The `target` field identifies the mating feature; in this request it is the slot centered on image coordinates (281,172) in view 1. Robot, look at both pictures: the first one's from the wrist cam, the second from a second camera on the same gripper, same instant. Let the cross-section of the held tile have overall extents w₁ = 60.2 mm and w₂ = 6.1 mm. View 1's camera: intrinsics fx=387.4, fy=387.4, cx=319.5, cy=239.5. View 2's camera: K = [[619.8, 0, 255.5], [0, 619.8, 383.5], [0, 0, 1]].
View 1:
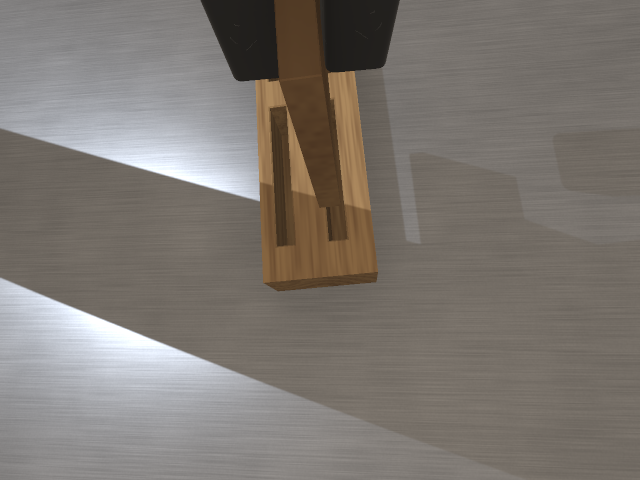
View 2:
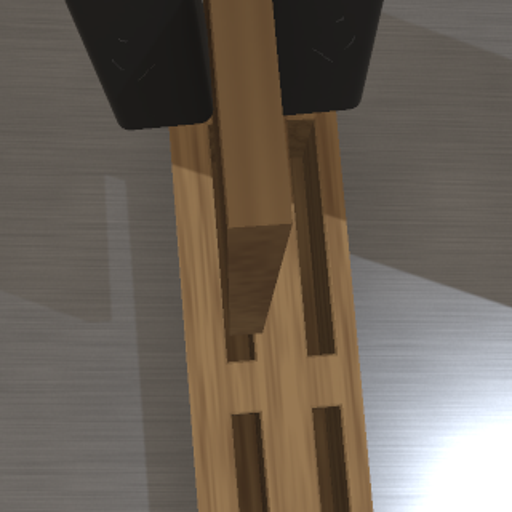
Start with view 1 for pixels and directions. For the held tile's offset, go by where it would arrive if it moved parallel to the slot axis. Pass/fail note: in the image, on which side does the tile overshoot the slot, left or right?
Right
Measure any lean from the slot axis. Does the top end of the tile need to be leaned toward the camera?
No
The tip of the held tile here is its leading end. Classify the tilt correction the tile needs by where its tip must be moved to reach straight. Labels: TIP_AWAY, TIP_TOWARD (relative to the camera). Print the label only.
TIP_TOWARD
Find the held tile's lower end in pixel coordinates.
[321, 113]
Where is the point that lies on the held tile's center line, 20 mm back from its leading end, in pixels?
[314, 71]
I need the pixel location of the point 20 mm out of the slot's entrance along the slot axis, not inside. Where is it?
[269, 148]
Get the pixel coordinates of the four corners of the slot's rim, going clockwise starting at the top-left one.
[269, 107], [286, 105], [294, 244], [276, 246]
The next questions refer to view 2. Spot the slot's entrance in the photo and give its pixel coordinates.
[311, 235]
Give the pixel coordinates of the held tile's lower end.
[233, 179]
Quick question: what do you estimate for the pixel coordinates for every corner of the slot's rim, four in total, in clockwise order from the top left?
[286, 119], [314, 117], [335, 353], [307, 355]
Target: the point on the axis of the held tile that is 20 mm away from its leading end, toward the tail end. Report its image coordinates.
[233, 127]
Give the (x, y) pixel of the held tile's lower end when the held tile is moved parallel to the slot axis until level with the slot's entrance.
[230, 238]
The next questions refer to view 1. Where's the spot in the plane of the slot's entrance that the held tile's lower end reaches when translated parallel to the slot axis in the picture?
[332, 167]
